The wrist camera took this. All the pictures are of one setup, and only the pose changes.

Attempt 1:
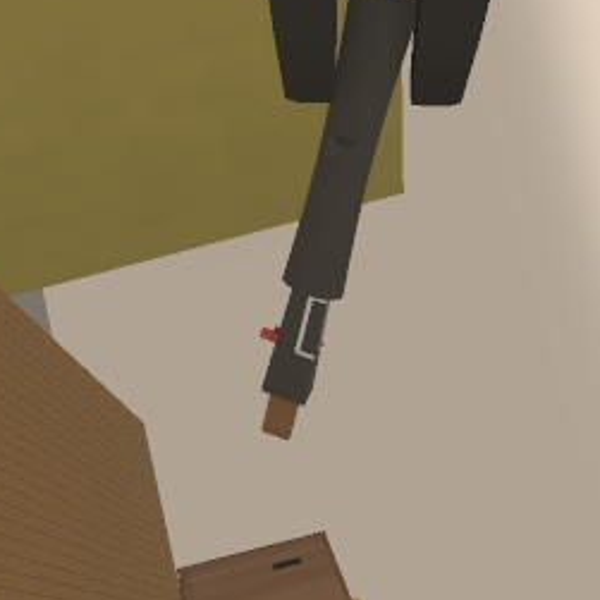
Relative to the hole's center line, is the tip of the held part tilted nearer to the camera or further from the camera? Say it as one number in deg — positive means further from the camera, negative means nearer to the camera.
-4
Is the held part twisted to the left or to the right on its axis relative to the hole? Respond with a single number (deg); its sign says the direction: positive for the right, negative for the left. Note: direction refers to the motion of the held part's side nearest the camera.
-35
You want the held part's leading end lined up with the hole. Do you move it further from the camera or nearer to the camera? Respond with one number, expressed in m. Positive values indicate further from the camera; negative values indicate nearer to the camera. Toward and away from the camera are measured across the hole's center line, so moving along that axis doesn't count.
-0.0007
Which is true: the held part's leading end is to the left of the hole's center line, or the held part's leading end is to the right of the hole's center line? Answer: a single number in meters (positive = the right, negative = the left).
-0.0012

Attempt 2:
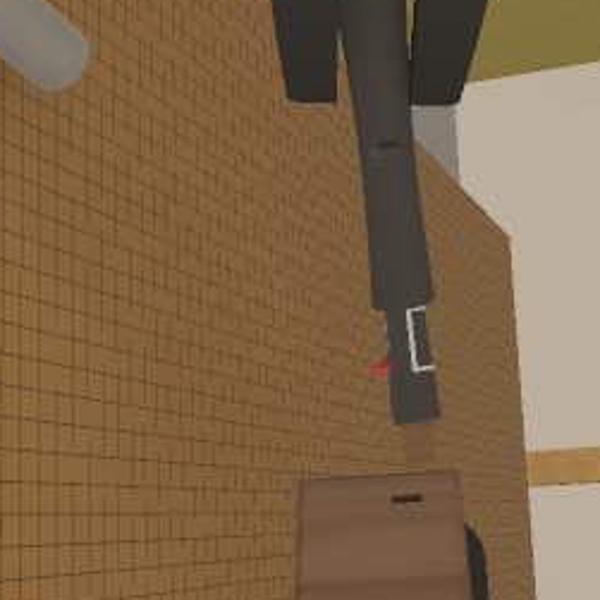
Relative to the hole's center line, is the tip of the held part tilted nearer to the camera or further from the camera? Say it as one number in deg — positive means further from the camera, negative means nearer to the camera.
-18
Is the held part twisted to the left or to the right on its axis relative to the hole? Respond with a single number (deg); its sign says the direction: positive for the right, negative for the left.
10
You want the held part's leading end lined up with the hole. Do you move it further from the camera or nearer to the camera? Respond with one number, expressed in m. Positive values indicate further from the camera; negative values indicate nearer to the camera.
0.0005
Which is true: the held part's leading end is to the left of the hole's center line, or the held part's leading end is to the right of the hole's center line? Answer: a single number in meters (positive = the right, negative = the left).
0.0027

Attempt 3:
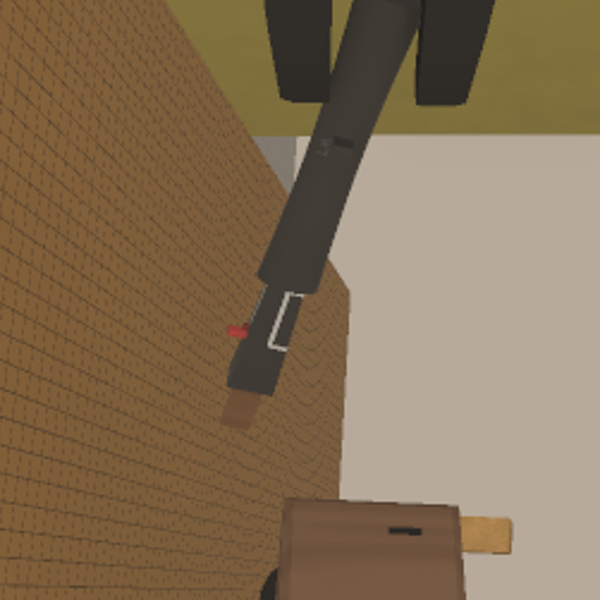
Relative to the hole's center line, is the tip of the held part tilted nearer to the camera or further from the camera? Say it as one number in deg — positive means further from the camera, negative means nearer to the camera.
-11
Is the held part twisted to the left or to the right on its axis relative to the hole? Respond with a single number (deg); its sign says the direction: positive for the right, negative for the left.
1
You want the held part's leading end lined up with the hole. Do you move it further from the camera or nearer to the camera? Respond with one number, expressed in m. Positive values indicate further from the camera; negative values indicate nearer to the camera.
-0.0128
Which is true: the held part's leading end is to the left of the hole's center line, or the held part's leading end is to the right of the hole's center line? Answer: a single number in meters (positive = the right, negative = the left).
-0.0241

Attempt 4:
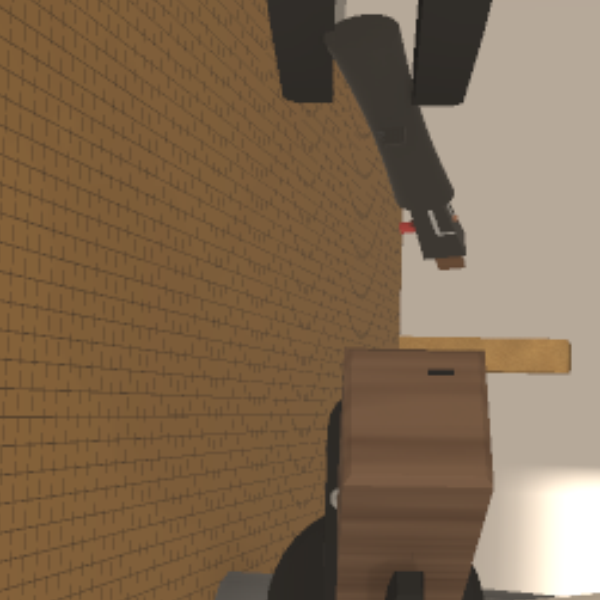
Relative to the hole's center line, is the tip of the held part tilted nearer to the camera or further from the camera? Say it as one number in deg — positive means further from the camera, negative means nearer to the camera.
17
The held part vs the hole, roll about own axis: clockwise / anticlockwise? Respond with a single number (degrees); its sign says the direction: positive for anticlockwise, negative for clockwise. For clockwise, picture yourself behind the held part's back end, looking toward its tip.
0
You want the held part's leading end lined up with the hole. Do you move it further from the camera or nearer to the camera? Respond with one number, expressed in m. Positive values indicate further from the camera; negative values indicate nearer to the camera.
-0.0058
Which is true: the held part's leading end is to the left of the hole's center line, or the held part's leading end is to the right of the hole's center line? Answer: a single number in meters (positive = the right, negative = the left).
-0.0011
